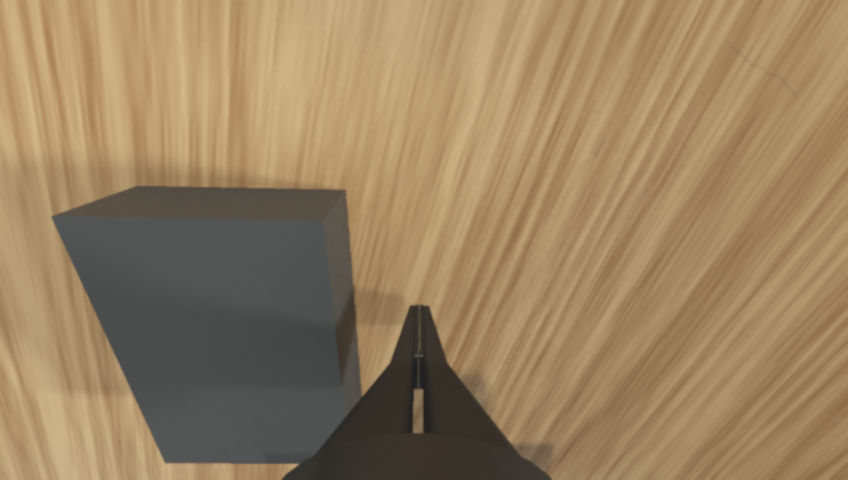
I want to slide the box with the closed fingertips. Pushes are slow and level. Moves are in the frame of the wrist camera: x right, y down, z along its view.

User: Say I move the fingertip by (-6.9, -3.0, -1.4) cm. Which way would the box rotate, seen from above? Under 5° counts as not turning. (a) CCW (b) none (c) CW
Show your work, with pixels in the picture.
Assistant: The push goes from (419, 319) to (236, 249).
In the picture, it goes mostly left.
The center of mass is at (250, 334). Projected to the push's height, it's at (262, 316).
The push's line passes above the center of mass.
Pushing left, above the center of mass, turns it counterclockwise.
Answer: a
